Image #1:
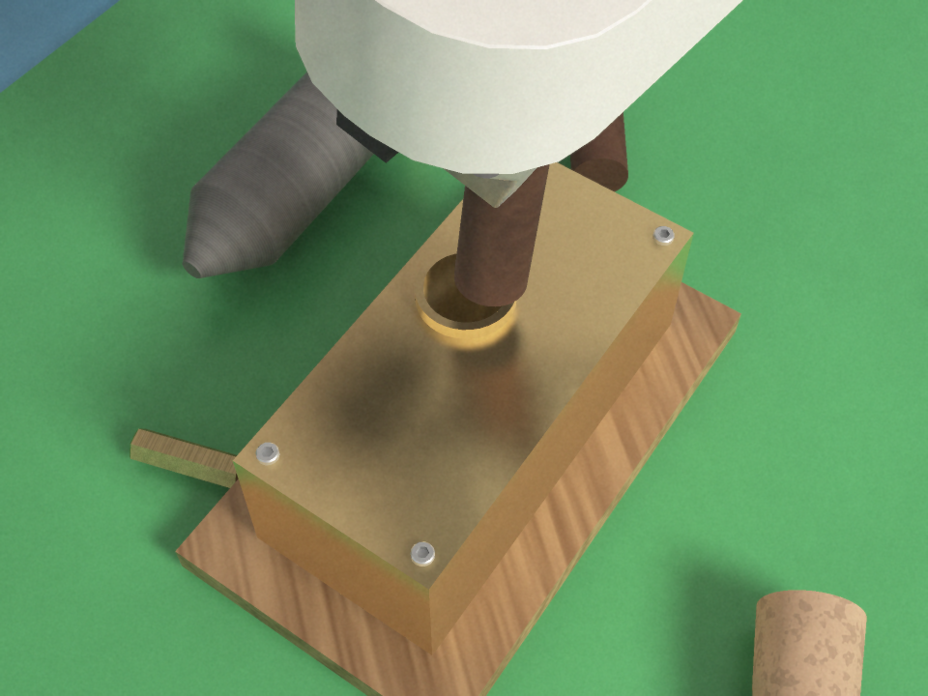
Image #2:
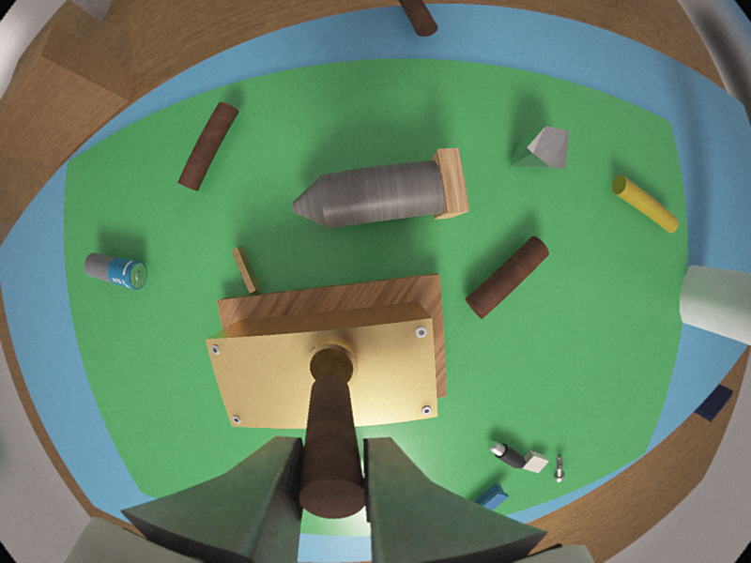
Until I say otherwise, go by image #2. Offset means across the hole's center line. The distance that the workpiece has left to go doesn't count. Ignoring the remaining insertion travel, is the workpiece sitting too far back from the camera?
Yes.
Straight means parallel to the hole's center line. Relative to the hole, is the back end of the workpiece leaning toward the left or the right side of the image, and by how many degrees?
Toward the right side, 8 degrees
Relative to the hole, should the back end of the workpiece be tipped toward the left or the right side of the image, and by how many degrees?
Toward the left side, 8 degrees
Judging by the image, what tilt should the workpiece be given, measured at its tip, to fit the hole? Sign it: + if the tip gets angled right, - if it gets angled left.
8°
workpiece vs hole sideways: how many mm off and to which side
3 mm, right
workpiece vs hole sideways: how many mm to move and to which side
3 mm, left
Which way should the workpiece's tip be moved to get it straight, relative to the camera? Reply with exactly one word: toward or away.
toward
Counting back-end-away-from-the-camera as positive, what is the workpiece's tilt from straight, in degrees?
-3 degrees
